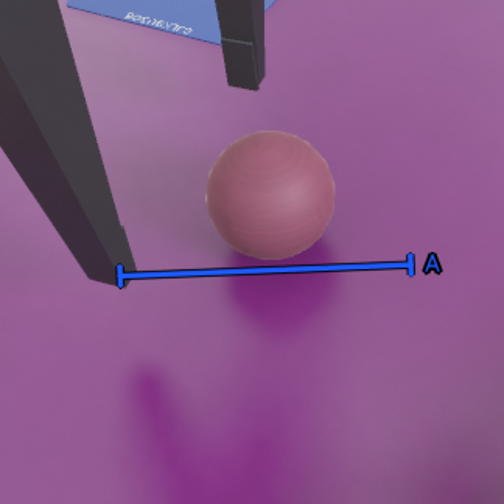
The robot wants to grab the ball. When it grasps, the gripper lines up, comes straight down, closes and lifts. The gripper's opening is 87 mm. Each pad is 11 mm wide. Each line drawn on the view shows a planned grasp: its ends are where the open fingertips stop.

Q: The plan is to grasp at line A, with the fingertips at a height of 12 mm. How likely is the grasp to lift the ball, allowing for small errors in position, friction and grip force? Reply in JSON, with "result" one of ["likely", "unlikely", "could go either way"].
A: {"result": "unlikely"}
